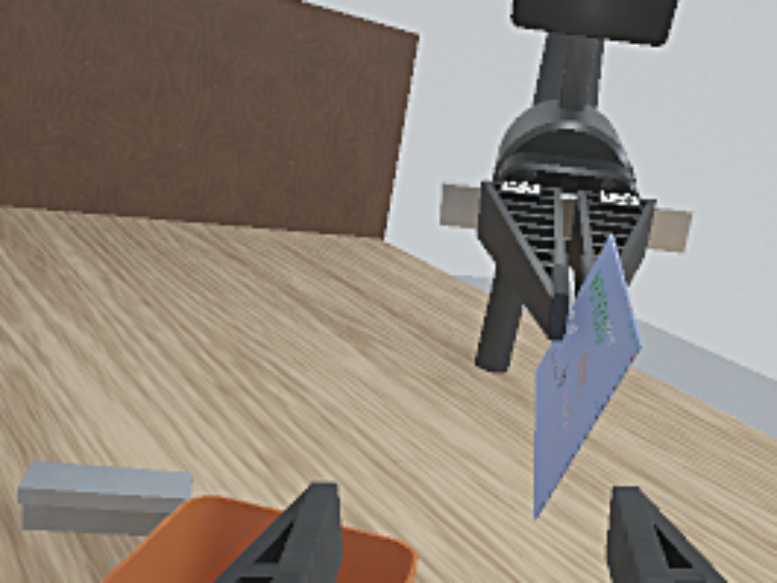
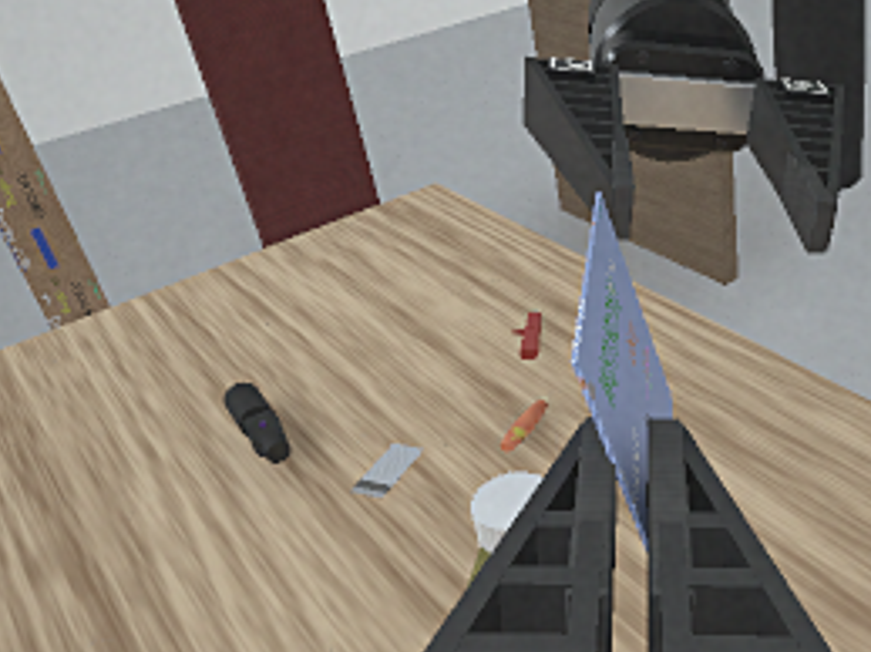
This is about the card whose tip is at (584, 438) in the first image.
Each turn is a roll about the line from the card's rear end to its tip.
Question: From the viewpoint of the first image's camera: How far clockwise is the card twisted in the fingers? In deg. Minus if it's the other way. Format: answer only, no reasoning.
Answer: 18.8
